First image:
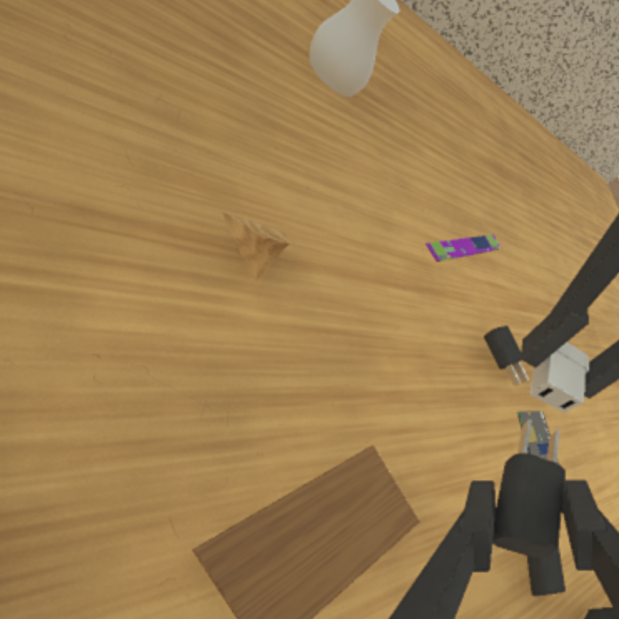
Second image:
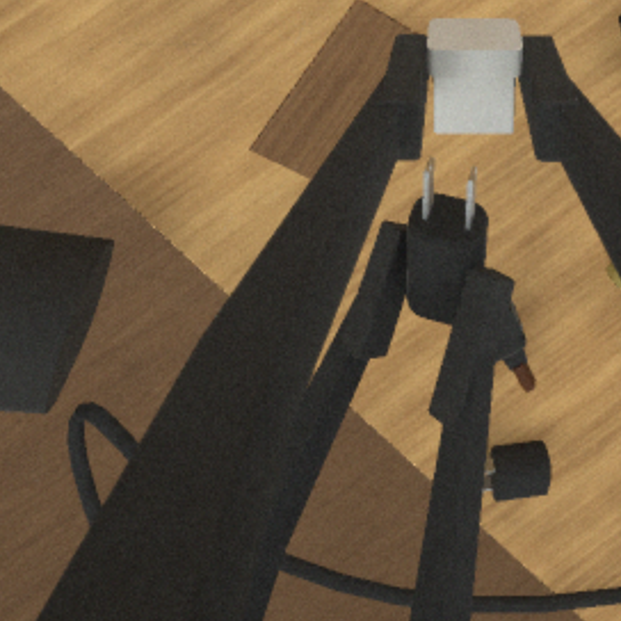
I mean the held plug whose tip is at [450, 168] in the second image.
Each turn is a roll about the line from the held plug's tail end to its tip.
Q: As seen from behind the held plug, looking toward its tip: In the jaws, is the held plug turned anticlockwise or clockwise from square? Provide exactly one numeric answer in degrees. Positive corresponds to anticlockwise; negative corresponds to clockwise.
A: -23
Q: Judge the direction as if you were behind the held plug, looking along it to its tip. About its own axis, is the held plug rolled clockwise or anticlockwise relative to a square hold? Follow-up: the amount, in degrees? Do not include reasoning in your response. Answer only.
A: clockwise, 23°
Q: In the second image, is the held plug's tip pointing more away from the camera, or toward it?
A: toward
